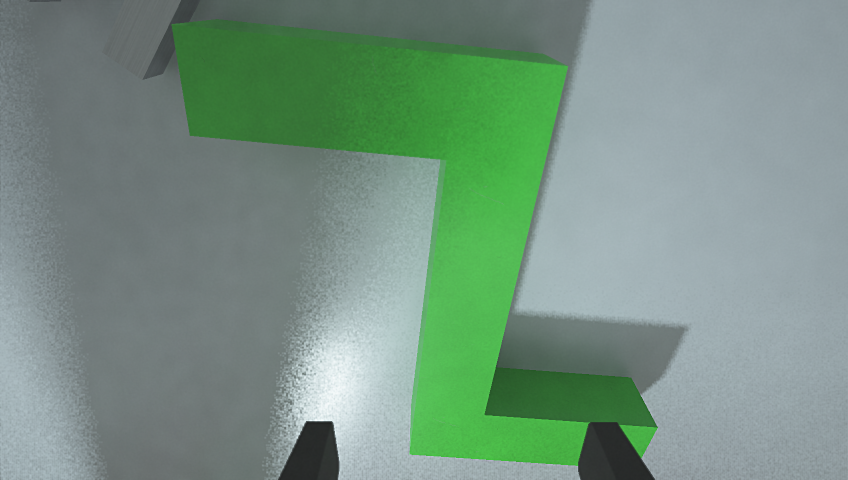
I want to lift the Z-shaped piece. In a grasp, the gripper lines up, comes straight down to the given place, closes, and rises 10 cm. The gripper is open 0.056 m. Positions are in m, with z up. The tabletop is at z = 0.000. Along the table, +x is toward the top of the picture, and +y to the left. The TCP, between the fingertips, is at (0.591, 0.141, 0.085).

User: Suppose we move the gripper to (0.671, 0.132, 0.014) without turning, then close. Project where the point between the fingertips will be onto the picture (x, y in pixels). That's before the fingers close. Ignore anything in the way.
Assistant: (486, 33)

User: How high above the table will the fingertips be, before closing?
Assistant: 0.014 m

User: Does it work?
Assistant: No

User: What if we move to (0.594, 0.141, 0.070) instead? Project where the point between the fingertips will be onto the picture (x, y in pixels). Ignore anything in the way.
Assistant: (456, 380)

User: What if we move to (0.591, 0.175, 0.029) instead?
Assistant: (347, 295)

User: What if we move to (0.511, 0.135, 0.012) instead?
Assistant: (454, 413)

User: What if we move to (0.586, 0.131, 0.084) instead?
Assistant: (502, 453)

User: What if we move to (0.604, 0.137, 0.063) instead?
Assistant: (470, 332)

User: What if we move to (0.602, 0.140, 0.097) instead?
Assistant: (469, 463)
